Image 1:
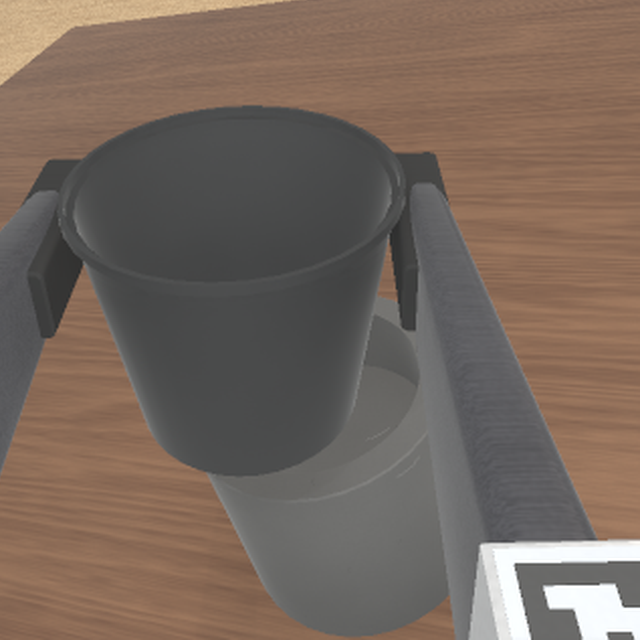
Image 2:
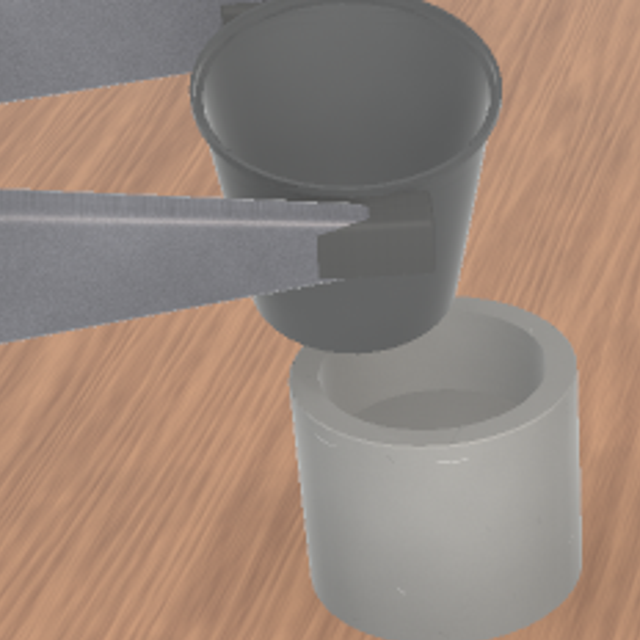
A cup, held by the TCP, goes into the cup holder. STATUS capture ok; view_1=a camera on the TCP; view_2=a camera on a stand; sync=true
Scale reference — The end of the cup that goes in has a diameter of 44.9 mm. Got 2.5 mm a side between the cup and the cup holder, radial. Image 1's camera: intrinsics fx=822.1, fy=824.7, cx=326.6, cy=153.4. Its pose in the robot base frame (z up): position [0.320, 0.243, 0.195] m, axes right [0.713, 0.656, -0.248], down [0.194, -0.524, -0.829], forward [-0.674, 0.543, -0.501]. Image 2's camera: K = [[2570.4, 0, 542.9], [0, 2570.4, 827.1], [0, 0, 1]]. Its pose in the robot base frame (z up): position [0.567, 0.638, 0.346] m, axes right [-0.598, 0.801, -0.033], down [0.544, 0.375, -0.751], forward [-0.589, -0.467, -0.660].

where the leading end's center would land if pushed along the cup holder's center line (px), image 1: [273, 443]
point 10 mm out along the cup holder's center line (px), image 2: [429, 327]
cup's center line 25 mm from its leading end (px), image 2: [350, 190]
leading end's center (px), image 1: [250, 389]
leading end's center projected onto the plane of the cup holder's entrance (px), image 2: [360, 351]
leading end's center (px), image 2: [353, 280]
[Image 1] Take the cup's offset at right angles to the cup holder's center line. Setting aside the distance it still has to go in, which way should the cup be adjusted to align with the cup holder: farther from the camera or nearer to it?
Farther
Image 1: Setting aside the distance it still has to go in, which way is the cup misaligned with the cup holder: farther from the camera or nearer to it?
Nearer
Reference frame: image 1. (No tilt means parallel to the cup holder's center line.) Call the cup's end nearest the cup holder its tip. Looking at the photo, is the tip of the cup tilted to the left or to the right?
To the left.
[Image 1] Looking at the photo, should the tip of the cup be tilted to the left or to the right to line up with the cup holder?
To the right.
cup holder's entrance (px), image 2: [432, 368]
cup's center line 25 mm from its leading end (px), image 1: [243, 296]
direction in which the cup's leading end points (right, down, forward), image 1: [0.01, 0.88, 0.48]
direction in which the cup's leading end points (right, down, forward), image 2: [-0.03, 0.58, 0.81]
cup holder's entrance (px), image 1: [316, 383]
